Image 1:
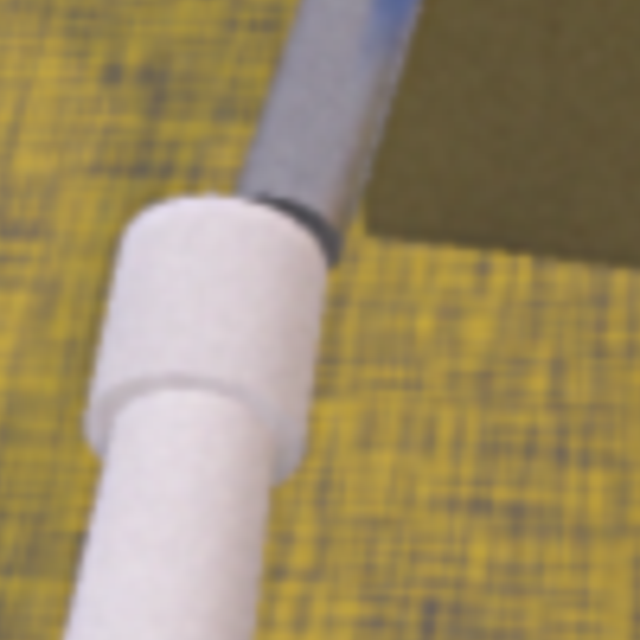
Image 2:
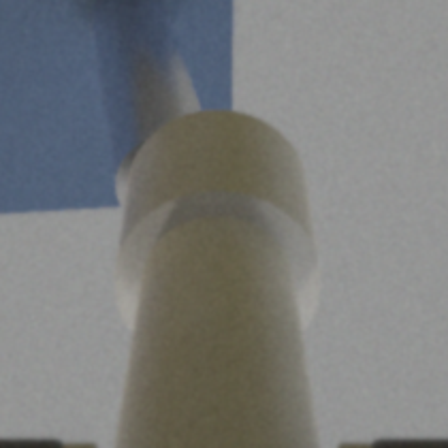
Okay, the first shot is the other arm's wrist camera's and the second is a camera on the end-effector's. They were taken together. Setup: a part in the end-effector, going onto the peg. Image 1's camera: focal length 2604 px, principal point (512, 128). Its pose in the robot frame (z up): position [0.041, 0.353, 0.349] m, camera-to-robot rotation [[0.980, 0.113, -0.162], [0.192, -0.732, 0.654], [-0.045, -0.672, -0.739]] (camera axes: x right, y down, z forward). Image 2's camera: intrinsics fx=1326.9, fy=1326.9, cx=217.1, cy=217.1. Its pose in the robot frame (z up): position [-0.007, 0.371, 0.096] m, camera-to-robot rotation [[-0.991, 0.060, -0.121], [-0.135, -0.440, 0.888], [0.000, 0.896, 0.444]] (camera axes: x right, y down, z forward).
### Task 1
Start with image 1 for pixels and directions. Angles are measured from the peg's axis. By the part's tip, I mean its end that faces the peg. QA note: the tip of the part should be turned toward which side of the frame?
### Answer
Right
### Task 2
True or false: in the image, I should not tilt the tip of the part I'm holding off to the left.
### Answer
True
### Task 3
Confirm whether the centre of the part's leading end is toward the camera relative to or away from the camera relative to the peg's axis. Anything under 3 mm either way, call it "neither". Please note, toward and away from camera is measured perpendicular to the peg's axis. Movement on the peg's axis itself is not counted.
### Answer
neither
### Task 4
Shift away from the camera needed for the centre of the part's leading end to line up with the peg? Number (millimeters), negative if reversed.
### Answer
-1.7
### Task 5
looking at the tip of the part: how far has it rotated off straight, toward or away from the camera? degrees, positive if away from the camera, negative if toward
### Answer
+2°
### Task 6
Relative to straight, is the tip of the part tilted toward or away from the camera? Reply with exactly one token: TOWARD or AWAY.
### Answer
AWAY
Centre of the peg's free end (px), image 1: (282, 237)
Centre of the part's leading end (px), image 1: (224, 261)
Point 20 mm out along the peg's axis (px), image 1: (228, 404)
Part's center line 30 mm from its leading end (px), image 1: (179, 525)
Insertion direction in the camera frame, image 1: [0.19, -0.73, 0.65]
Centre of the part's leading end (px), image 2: (217, 192)
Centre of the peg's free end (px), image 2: (169, 183)
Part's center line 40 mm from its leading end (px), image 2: (217, 400)
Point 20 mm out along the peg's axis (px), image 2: (190, 268)
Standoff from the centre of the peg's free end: 3.6 mm
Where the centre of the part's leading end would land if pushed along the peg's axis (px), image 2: (213, 179)
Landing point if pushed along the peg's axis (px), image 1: (234, 233)
